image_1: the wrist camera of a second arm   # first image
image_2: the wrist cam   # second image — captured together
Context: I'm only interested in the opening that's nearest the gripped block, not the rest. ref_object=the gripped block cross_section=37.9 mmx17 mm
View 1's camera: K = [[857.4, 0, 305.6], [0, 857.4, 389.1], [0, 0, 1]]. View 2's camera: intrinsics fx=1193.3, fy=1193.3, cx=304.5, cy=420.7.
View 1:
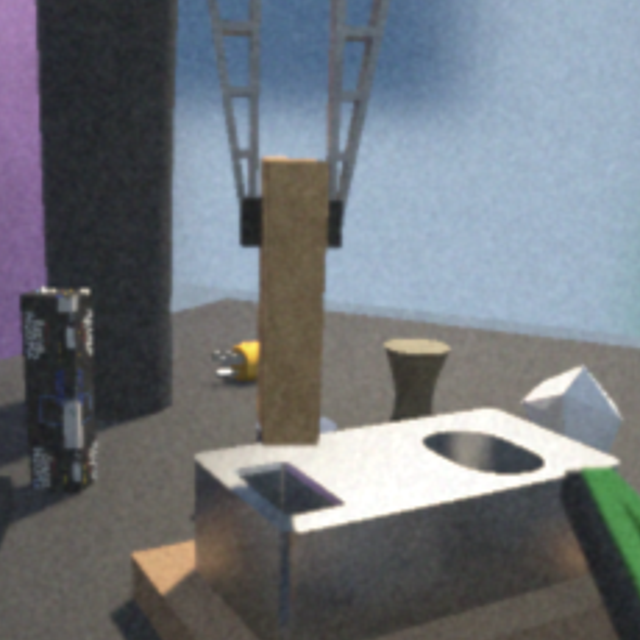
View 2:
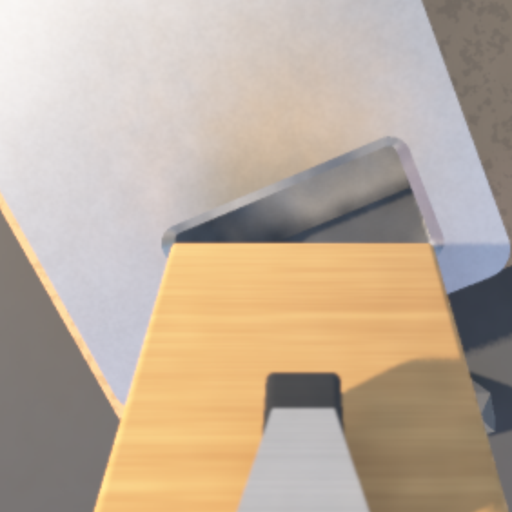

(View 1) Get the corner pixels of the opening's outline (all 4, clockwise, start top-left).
(237, 470), (284, 463), (342, 503), (291, 514)
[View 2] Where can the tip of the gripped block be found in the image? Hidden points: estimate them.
(302, 297)
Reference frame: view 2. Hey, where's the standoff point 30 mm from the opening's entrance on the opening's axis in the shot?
(302, 315)
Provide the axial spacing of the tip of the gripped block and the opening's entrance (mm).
20.4
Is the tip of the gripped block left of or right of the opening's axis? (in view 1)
left
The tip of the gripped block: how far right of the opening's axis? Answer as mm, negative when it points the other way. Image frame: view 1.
-1.1
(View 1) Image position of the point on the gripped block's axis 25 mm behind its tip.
(287, 350)
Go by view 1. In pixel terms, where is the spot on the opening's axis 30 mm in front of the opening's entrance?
(290, 398)
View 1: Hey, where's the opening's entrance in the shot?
(287, 486)
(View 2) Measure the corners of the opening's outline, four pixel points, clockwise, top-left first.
(170, 240), (394, 146), (434, 246), (217, 333)
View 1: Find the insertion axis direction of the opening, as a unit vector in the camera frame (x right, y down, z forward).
[-0.03, 0.96, 0.28]
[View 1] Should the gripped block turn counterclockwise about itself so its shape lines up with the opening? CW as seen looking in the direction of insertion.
yes
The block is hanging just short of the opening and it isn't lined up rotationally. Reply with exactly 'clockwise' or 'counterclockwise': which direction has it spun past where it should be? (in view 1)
clockwise
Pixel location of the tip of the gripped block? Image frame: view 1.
(285, 427)
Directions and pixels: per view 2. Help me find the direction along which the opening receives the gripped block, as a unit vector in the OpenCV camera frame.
[0.00, -0.47, 0.88]
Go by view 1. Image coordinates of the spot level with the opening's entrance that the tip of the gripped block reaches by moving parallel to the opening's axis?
(284, 486)
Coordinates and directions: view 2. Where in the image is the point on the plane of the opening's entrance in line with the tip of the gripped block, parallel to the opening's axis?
(303, 249)
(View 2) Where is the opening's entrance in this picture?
(302, 243)
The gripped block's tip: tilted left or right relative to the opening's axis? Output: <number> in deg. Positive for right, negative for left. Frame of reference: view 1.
0
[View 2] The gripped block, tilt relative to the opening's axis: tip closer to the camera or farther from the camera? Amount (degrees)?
0°
